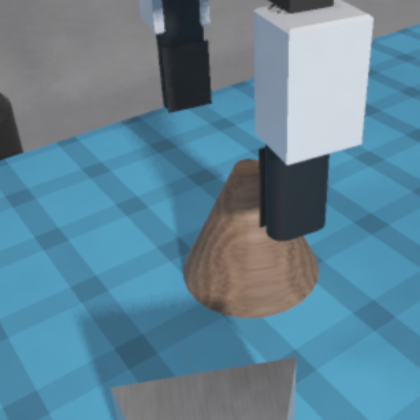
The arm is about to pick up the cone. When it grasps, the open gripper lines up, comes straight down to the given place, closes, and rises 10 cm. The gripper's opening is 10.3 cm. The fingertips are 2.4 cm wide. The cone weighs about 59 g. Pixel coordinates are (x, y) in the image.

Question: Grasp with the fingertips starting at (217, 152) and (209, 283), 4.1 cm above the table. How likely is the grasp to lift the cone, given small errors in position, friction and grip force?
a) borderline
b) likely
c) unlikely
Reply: a
